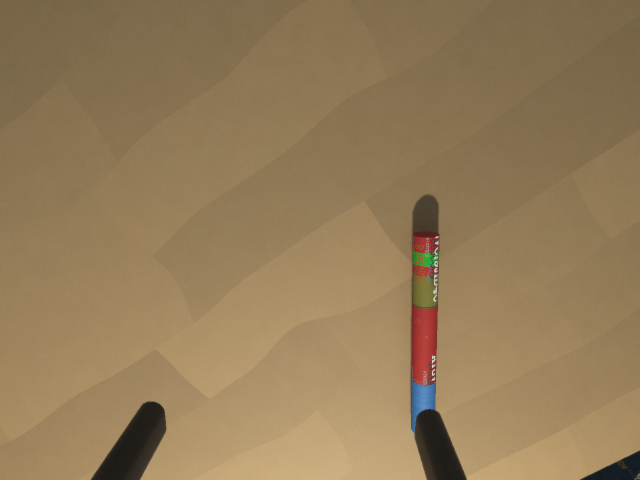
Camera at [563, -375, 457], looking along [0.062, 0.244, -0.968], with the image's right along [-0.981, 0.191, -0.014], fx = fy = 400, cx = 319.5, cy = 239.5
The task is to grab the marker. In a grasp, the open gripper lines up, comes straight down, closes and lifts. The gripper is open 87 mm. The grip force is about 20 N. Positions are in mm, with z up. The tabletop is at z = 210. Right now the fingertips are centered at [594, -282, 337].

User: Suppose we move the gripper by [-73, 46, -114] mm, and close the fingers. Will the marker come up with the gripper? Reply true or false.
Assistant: false

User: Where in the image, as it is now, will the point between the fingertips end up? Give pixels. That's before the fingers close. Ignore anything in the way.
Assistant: [431, 341]

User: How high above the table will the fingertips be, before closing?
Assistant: 13 mm

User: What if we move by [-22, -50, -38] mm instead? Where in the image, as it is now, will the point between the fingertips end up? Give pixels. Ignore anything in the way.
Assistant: [324, 247]

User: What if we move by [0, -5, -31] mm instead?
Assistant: [294, 359]

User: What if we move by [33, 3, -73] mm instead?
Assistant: [243, 341]

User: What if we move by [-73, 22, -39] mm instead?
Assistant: [467, 376]
